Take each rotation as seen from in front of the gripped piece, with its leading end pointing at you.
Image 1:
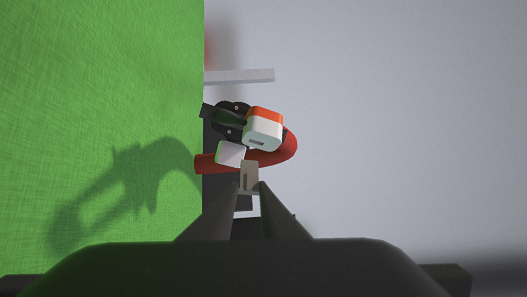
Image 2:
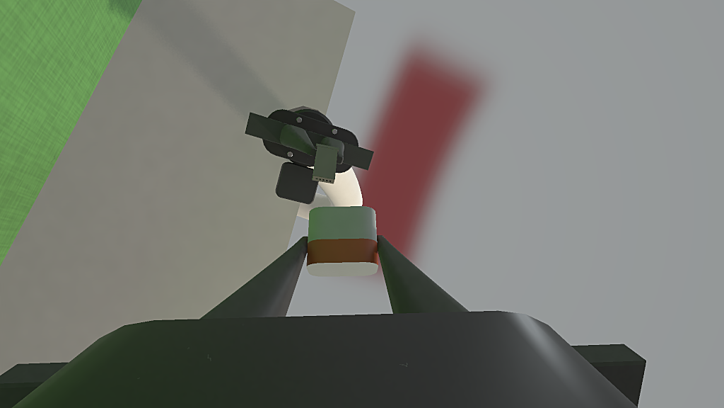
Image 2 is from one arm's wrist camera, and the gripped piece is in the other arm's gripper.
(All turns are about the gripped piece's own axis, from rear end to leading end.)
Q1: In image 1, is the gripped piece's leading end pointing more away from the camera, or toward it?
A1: Away
